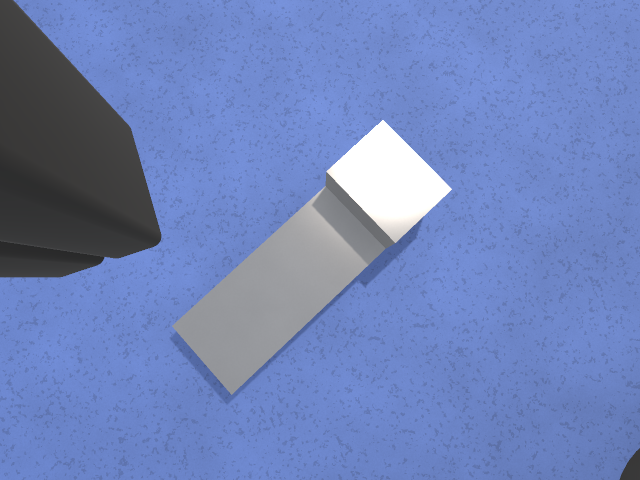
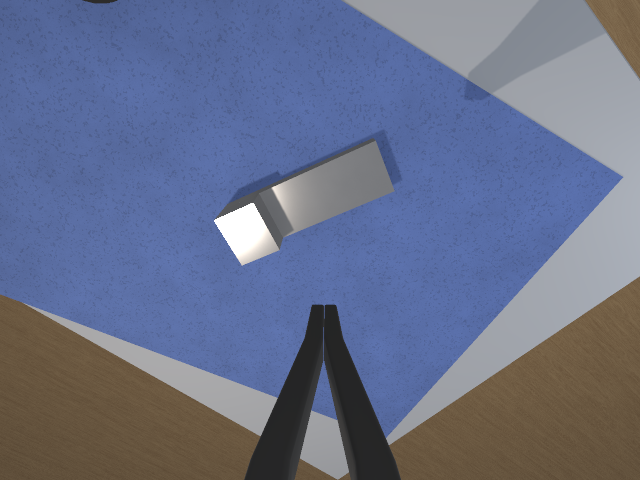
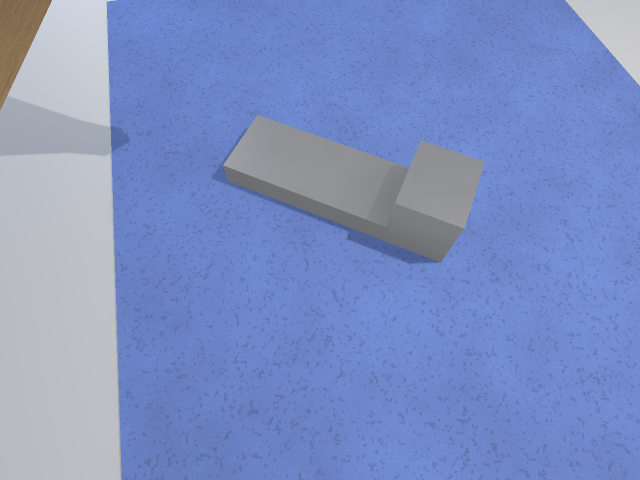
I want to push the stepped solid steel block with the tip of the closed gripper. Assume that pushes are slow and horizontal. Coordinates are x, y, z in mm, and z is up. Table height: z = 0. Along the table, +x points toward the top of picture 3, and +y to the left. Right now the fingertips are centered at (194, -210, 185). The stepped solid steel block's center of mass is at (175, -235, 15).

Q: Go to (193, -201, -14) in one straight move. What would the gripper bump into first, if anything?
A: The stepped solid steel block
